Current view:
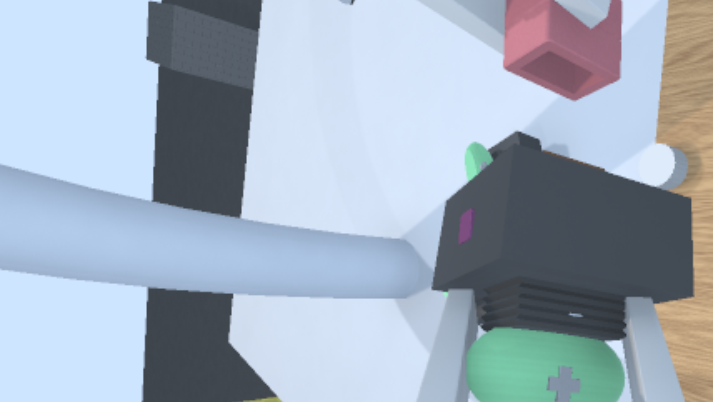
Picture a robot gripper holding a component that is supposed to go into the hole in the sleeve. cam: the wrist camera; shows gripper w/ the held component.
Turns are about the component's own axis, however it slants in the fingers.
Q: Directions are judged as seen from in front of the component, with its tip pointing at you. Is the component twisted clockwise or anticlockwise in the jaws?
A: Anticlockwise
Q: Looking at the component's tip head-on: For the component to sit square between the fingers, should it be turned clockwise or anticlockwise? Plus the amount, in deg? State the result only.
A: 29 deg clockwise
